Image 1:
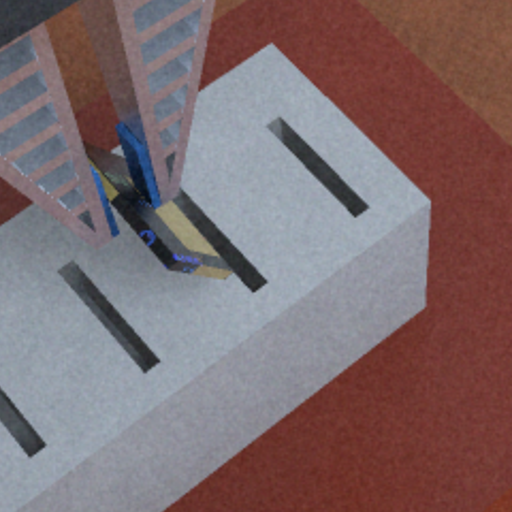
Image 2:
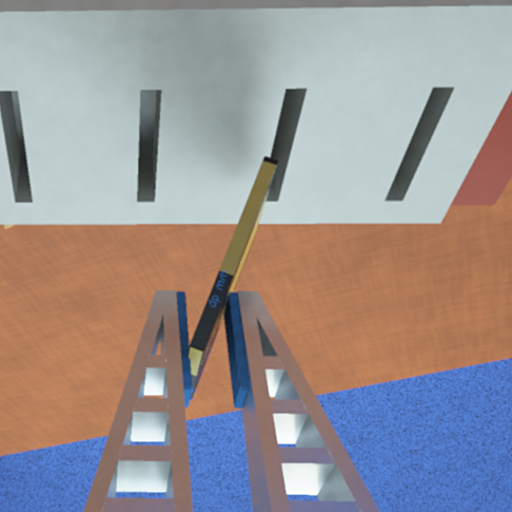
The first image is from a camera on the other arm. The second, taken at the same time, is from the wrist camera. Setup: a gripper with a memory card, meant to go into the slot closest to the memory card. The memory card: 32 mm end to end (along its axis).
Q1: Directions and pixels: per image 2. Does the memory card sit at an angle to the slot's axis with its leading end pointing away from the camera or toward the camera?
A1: Toward
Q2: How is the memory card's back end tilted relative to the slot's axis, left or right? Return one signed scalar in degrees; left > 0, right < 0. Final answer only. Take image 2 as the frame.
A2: 25
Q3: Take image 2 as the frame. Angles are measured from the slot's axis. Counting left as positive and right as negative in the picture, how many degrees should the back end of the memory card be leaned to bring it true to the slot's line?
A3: -25°
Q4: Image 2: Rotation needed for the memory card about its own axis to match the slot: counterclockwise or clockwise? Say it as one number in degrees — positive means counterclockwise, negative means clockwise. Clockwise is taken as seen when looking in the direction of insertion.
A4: 1
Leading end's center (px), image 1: (183, 221)
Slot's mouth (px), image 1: (215, 238)
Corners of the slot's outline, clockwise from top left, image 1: (164, 196), (179, 185), (268, 282), (253, 293)
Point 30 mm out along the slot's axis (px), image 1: (195, 145)
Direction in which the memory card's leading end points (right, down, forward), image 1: [0.13, 0.03, 0.99]
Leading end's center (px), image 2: (259, 200)
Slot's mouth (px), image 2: (281, 149)
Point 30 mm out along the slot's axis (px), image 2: (309, 289)
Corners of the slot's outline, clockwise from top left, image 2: (285, 88), (307, 88), (278, 201), (259, 201)
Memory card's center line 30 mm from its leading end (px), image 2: (195, 364)
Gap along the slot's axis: 11.8 mm
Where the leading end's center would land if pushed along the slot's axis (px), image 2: (251, 150)
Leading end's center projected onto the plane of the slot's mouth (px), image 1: (191, 255)
